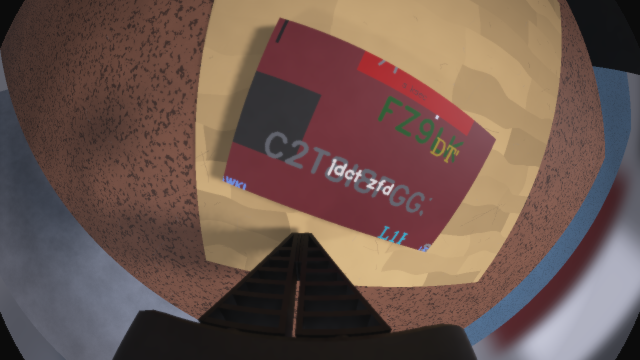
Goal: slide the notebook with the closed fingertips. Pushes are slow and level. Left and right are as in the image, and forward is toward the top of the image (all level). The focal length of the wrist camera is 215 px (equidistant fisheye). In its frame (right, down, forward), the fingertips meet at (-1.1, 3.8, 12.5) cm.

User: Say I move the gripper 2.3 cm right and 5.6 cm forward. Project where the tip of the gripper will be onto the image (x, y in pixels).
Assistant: (345, 150)

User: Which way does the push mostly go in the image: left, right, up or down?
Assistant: up

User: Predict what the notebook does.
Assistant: It slides, and turns clockwise by about 15° (seen from above).

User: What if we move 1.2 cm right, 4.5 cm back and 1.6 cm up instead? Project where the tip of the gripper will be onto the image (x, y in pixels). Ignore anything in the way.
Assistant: (321, 305)

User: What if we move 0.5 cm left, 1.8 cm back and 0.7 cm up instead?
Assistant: (295, 271)

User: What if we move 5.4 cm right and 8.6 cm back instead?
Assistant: (370, 314)

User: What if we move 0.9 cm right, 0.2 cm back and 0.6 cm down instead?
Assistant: (317, 238)

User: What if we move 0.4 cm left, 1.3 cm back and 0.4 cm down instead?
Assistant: (297, 253)

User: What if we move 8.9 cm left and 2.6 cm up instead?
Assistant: (159, 256)
